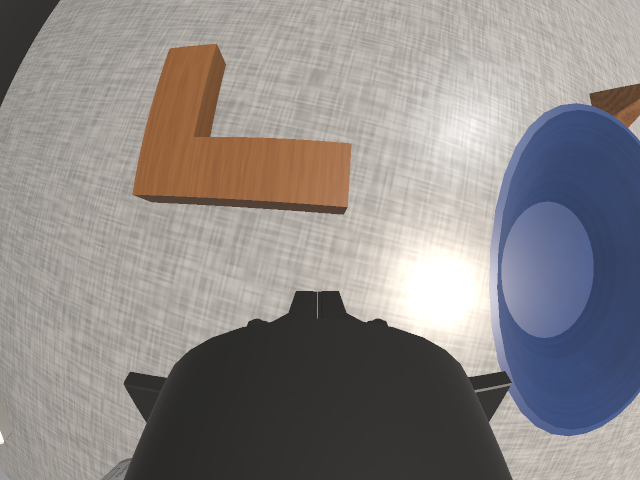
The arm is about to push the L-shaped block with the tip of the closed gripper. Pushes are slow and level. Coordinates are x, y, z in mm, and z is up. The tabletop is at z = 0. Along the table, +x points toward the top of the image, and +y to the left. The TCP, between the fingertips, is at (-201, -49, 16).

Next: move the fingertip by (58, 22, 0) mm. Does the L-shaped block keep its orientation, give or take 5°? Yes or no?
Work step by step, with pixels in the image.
The push goes from (317, 300) to (267, 168).
In the image, it goes mostly up.
The center of mass is at (218, 143). Projected to the push's height, it's at (214, 139).
The push's line passes right of the center of mass.
Pushing up, right of the center of mass, turns it counterclockwise.
Answer: No

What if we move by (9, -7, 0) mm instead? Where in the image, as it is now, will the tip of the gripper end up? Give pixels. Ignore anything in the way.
(332, 280)
